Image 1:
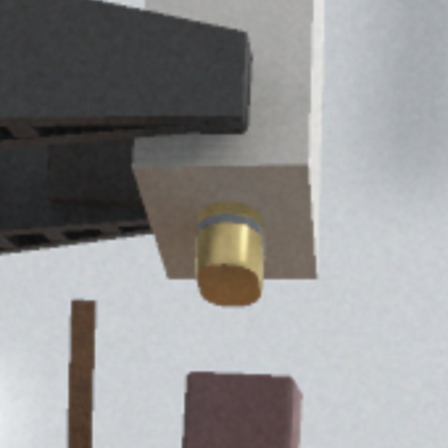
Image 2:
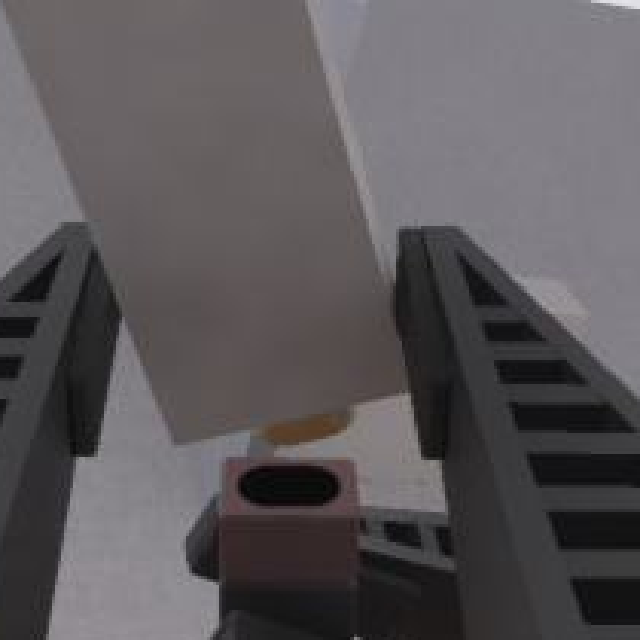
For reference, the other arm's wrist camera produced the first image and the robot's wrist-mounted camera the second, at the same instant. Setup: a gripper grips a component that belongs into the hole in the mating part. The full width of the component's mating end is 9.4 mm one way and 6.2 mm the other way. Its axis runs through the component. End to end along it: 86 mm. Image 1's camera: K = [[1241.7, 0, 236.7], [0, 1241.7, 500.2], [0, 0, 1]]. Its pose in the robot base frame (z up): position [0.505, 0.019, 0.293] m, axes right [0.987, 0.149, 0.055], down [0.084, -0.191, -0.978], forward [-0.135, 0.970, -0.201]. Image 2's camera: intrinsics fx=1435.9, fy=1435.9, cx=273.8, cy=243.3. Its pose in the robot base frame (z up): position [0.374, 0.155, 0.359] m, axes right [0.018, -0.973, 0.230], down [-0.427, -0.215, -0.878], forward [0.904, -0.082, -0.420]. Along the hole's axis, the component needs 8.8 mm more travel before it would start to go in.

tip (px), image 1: (228, 286)
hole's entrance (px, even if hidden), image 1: (247, 381)
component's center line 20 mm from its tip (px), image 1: (237, 106)
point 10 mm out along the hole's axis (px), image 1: (253, 278)
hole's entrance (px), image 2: (289, 485)
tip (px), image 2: (308, 422)
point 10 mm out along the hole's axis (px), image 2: (290, 398)
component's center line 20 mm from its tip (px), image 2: (249, 241)
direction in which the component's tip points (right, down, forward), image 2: [0.27, 0.84, 0.48]
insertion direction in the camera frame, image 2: [-0.01, 0.89, 0.45]
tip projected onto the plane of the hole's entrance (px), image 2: (306, 499)
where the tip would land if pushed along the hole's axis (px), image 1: (223, 378)
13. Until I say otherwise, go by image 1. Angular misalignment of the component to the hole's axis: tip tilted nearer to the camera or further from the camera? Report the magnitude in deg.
nearer, 16°
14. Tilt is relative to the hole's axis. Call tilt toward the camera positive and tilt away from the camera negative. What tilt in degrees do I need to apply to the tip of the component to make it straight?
-16°
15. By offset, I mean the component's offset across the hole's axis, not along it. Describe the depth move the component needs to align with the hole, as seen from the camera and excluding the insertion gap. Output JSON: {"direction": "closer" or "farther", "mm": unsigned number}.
{"direction": "farther", "mm": 1}
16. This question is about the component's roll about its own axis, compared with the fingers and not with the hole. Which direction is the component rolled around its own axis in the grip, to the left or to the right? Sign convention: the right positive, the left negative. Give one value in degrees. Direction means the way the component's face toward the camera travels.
0
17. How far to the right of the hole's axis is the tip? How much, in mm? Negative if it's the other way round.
-2
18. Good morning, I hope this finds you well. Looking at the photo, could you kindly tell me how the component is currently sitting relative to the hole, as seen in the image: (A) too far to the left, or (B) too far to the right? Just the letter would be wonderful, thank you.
A
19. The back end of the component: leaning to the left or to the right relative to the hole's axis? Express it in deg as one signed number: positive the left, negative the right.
1
